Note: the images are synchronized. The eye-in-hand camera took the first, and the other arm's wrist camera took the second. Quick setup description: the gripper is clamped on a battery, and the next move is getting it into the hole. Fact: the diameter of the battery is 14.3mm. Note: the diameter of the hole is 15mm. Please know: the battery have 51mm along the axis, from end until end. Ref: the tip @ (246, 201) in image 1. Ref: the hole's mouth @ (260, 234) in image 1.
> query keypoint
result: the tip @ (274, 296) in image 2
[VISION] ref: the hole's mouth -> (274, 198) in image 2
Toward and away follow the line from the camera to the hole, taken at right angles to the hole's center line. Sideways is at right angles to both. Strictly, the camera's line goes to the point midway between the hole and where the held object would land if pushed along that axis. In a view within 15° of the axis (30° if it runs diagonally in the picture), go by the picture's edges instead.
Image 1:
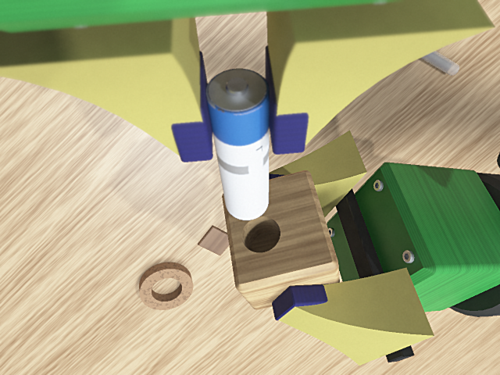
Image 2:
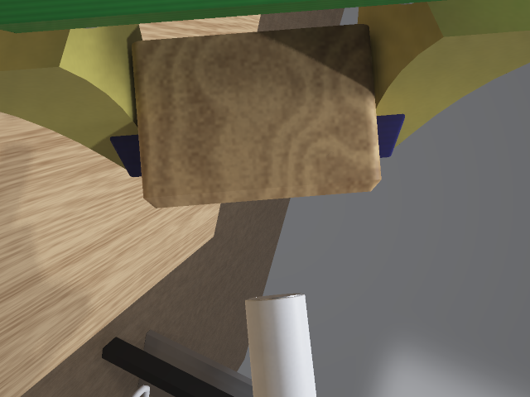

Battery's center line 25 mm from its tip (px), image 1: (243, 156)
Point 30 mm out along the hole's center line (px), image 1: (242, 195)
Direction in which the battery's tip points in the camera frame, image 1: [0.04, 0.53, 0.85]
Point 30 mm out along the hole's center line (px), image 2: (284, 324)
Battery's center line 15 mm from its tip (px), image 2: (281, 362)
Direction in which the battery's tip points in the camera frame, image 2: [-0.10, -0.98, 0.19]
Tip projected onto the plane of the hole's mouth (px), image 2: (267, 199)
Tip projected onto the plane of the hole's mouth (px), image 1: (260, 230)
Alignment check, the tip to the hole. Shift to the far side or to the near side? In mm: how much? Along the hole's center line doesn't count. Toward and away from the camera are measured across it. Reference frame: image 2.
Far side, 0.2 mm
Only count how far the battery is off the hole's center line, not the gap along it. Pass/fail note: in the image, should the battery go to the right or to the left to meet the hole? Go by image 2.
To the right
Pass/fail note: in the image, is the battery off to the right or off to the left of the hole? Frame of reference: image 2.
Off to the left
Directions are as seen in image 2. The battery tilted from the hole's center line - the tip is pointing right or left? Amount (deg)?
Left, 1°
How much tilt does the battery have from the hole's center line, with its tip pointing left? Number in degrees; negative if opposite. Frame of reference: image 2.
1
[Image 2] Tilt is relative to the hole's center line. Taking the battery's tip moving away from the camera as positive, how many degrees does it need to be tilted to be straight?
-11°
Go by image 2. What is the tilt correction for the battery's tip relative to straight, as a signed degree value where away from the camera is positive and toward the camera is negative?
-11°
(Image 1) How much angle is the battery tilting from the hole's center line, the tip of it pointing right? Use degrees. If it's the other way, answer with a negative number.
-10
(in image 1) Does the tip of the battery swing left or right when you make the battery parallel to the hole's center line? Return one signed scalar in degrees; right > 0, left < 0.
10
